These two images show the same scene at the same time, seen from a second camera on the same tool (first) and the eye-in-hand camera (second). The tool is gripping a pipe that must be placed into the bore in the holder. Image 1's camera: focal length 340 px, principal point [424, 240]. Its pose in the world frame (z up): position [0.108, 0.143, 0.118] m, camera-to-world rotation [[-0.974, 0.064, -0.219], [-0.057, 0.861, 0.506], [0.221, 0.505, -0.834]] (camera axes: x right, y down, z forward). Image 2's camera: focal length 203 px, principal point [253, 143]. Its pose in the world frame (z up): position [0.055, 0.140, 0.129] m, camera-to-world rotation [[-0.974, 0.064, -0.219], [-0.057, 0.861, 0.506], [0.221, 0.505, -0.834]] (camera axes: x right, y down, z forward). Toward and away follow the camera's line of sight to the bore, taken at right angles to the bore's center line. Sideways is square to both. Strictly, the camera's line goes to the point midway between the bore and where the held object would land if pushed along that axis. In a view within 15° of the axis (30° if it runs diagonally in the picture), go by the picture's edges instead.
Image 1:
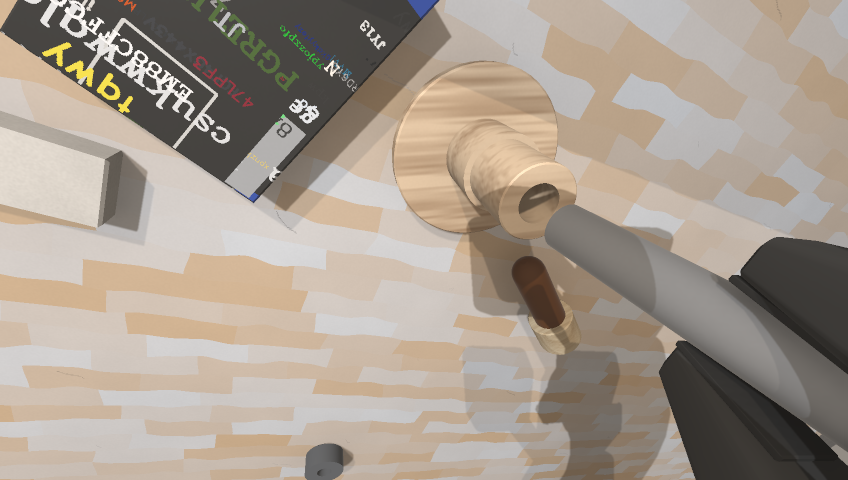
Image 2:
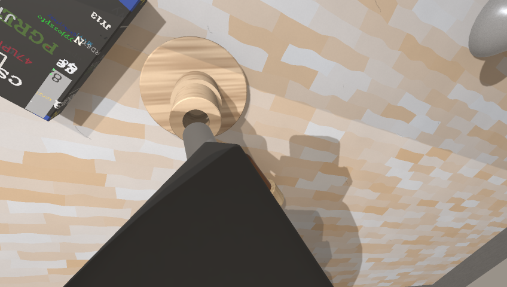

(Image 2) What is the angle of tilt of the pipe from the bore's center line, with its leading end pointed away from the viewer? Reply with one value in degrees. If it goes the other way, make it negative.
+4

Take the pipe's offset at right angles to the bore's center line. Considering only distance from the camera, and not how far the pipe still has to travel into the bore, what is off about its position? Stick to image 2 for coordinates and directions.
It is too far from the camera

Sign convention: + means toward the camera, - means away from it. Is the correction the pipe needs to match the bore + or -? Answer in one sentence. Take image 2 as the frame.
The correction is +.
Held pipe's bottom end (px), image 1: [564, 226]
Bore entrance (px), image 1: [539, 203]
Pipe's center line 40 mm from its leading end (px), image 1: [775, 351]
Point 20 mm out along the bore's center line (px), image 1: [587, 244]
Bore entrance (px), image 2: [196, 121]
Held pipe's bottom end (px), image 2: [197, 135]
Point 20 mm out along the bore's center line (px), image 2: [195, 146]
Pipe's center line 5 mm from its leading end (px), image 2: [199, 141]
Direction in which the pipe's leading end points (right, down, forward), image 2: [-0.37, -0.45, 0.82]
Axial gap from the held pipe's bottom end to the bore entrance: 11 mm
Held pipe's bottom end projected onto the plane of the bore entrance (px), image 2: [197, 123]
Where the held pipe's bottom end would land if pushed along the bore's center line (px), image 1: [540, 206]

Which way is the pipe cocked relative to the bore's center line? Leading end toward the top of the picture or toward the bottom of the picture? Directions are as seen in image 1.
Down

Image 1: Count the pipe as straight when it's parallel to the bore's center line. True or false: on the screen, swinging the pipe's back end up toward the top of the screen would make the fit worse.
True
